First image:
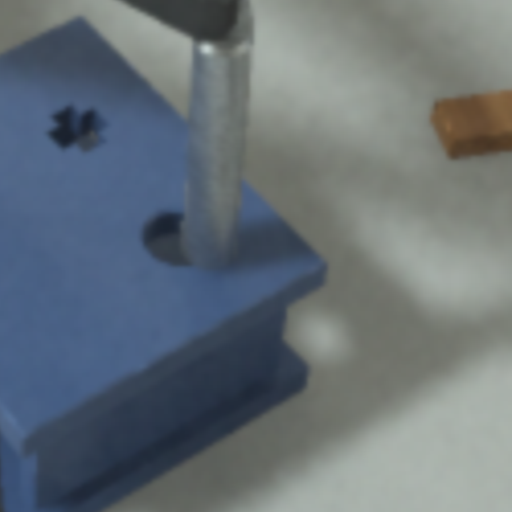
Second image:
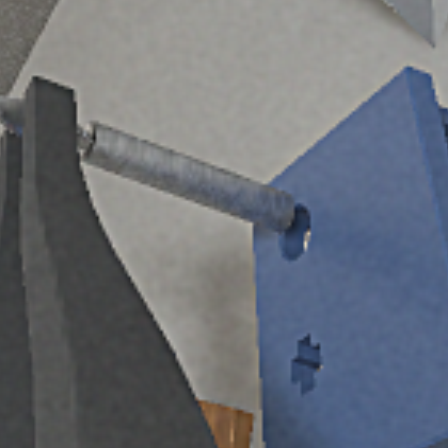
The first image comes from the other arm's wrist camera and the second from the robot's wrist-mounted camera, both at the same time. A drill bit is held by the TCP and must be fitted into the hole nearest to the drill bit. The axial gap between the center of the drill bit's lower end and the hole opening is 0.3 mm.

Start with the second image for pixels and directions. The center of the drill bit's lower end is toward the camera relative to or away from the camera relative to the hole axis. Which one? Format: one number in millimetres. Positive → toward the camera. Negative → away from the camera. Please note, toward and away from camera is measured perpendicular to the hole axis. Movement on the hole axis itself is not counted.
-3.4
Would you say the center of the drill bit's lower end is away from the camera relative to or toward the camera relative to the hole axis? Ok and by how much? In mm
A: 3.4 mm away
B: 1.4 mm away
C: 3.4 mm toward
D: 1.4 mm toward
A
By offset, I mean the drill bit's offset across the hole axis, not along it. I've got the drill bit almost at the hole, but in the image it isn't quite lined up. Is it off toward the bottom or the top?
top
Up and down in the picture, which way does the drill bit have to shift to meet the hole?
Down
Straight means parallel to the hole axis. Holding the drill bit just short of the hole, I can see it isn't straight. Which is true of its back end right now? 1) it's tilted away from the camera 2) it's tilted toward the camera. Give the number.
2
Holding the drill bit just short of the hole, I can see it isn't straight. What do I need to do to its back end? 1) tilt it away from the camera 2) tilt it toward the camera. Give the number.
1
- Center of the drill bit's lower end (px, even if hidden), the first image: (209, 251)
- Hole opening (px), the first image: (179, 236)
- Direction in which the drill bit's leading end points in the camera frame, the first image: [0.05, 0.77, 0.64]
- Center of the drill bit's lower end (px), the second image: (286, 213)
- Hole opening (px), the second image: (294, 232)
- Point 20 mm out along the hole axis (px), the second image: (184, 192)
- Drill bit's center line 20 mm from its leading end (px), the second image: (180, 175)
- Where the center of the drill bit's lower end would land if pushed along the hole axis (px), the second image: (287, 214)
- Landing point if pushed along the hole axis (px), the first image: (209, 253)
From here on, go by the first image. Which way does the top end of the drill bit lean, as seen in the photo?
Left
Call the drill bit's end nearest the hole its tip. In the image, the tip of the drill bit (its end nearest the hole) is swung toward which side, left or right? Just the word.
right
